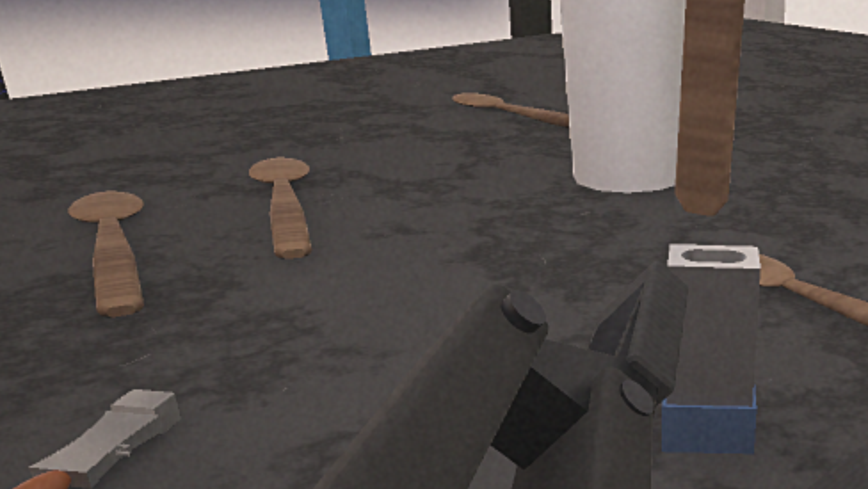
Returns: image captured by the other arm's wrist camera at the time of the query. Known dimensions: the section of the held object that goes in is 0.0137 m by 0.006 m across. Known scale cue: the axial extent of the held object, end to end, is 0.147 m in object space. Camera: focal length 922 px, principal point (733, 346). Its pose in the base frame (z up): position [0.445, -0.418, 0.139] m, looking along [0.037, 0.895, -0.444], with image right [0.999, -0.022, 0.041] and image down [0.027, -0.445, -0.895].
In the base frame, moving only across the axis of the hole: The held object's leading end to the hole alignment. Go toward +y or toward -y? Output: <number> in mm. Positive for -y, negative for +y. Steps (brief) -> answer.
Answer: Move to the right ≈ 3.8 mm, along [1.00, -0.01, 0.00]
Move further from the camera ≈ 3.6 mm, along [0.01, 1.00, 0.00]
y: 3.8 × -0.01 + 3.6 × 1.0 = 3.6 mm
Answer: -3.6

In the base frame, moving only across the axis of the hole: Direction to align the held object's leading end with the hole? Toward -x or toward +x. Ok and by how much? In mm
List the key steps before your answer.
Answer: Move to the right ≈ 3.8 mm, along [1.00, -0.01, 0.00]
Move further from the camera ≈ 3.6 mm, along [0.01, 1.00, 0.00]
x: 3.8 × 1.0 + 3.6 × 0.01 = 3.8 mm
Answer: +x, 3.8 mm

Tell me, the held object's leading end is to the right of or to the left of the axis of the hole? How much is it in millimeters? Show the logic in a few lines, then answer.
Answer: Leading end at (700, 212), hole at (714, 256)
Gap along the axis ≈ 12.8 mm
Pushed straight in, it lands at (698, 260)
Its miss has a component of 15.0 px to the left
Scale that way ≈ 3.91 px/mm
Offset = 15.0 / 3.91 = 3.8 mm
Answer: Left, 3.8 mm

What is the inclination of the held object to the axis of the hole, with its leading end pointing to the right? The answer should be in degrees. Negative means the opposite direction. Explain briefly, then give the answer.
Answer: Leading end at (700, 212)
30 mm back along its center line: (708, 88)
If it were straight, that would be at (703, 88)
The difference has a component of 5.5 px to the right
At about 4.29 px/mm, that's 5.5 / 4.29 = 1.3 mm
Its tail end leans asin(1.3 / 30) = 2° that way, so its leading end points to the left
Answer: -2

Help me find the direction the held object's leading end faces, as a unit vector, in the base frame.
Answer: [-0.04, 0.00, -1.00]

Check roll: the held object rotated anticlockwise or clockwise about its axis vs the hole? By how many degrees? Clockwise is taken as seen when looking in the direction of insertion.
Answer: Clockwise, 20°

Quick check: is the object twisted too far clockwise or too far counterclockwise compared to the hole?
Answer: clockwise

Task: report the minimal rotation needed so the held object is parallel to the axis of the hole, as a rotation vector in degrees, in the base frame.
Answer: [0, -2, 0]

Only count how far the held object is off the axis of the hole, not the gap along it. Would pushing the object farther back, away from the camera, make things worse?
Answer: No
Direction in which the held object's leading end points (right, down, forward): [-0.08, 0.89, 0.44]
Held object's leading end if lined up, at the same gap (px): (715, 208)
